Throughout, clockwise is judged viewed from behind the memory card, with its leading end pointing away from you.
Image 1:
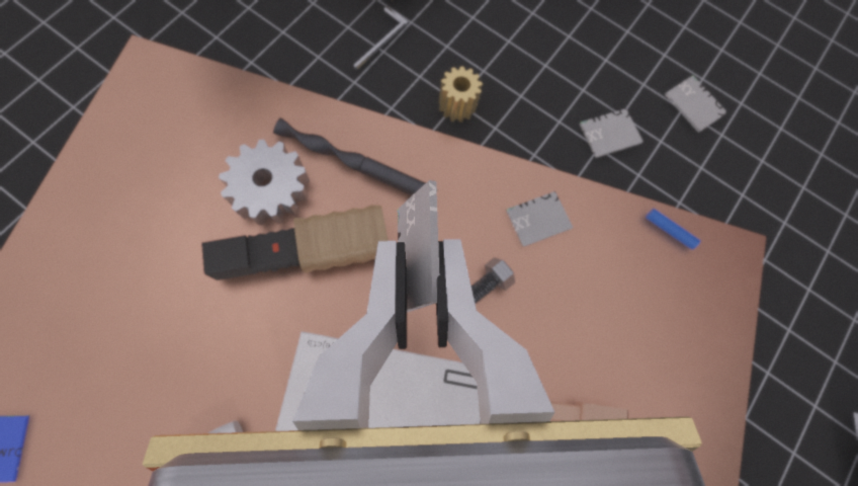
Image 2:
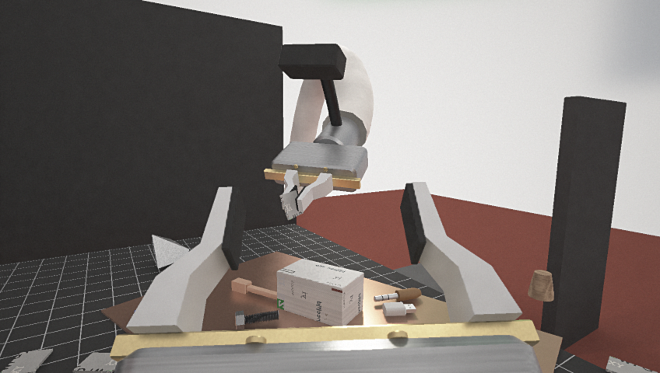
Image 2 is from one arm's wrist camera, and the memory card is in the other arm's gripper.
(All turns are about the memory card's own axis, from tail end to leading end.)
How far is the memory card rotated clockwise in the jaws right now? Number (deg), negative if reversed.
23
